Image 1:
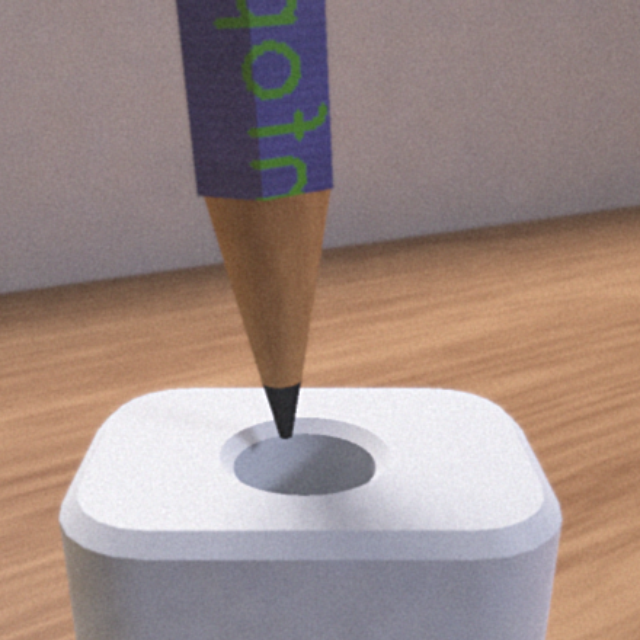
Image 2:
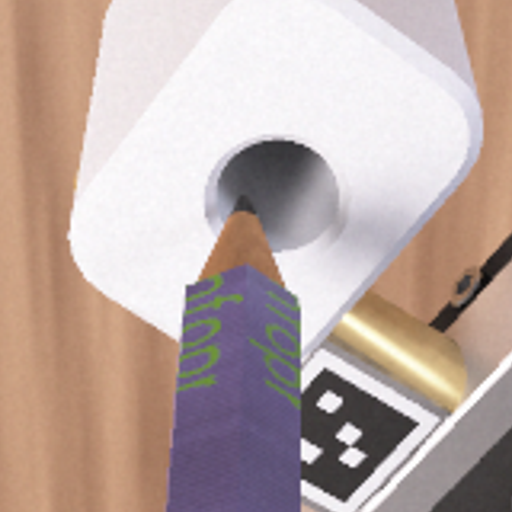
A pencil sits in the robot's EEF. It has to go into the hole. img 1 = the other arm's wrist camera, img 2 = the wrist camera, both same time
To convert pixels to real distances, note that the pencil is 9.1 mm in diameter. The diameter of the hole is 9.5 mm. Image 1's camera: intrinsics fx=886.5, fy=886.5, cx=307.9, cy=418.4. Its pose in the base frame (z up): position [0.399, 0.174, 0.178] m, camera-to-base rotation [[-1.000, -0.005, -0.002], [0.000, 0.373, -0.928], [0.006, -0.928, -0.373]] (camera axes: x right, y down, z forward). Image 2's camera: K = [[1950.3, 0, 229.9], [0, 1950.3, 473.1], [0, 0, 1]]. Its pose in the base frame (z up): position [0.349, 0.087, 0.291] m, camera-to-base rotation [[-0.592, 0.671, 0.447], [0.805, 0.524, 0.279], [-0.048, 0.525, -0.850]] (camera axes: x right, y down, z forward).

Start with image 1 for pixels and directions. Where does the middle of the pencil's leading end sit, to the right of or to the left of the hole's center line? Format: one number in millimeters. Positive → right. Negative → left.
-1.2

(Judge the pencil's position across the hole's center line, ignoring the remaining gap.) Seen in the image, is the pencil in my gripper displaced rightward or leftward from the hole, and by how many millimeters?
Leftward, 1.2 mm

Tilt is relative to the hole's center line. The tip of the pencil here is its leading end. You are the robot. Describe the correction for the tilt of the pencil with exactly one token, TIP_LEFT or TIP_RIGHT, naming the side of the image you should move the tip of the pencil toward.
TIP_LEFT

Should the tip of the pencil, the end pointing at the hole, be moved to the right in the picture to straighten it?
No

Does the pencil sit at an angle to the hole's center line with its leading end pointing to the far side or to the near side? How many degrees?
1° to the far side

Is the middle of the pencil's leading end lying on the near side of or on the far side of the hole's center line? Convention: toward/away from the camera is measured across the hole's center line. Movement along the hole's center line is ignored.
far side
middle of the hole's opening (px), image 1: (304,453)
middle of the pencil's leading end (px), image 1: (285,436)
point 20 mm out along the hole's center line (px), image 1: (304,136)
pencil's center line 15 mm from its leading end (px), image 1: (269,215)
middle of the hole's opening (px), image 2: (277,202)
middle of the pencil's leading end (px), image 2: (244,199)
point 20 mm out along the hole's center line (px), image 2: (281,332)
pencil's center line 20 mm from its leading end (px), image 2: (238,344)
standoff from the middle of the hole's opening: 0.2 mm
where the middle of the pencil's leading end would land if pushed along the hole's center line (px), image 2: (244,198)
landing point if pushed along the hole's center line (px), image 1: (285,438)
